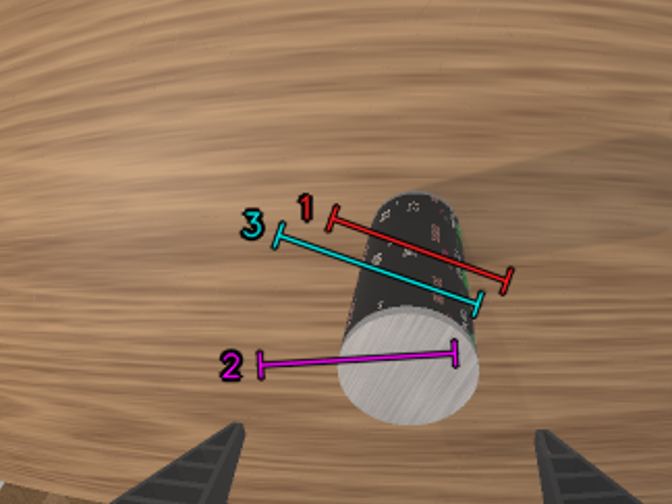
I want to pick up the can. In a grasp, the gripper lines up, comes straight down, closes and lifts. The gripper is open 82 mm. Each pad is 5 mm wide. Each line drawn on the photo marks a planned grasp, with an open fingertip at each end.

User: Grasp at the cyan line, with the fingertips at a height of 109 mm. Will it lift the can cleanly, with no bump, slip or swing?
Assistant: No
